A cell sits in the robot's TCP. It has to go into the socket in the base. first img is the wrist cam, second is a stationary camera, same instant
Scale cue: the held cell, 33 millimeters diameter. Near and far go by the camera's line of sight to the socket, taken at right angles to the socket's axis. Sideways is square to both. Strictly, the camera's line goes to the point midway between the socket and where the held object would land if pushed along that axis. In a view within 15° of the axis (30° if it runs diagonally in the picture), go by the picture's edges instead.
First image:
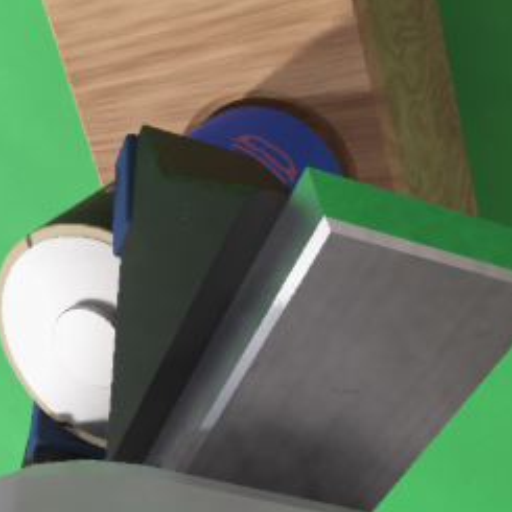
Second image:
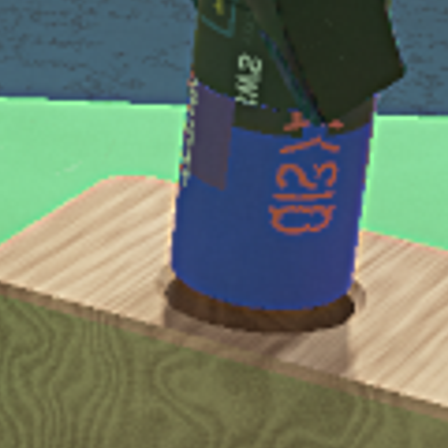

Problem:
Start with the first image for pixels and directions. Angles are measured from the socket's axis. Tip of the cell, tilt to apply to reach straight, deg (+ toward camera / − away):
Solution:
3°
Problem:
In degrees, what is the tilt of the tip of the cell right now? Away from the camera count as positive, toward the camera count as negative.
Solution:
+3°
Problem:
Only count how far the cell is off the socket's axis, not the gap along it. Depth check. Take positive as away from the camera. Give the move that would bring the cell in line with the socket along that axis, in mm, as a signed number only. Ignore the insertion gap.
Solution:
+1.3
